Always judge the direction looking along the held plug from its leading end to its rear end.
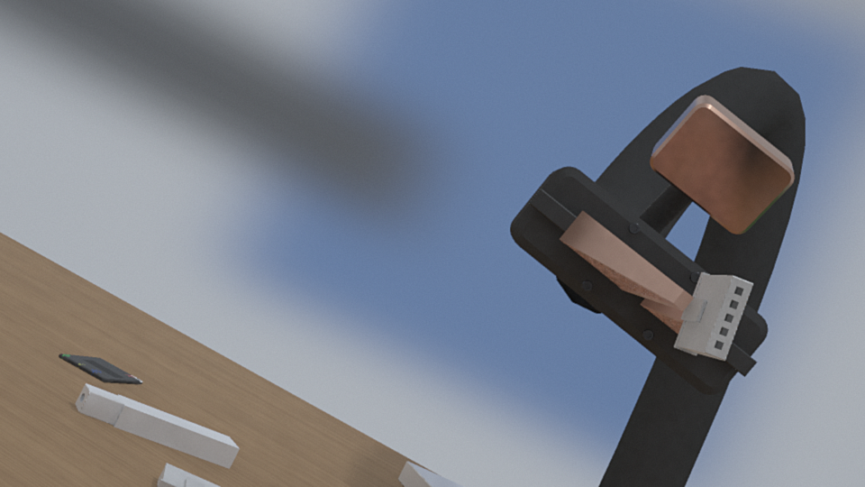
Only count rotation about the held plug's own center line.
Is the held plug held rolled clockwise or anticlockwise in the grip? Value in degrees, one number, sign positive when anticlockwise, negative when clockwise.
18
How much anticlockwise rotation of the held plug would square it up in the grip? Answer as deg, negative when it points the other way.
-18
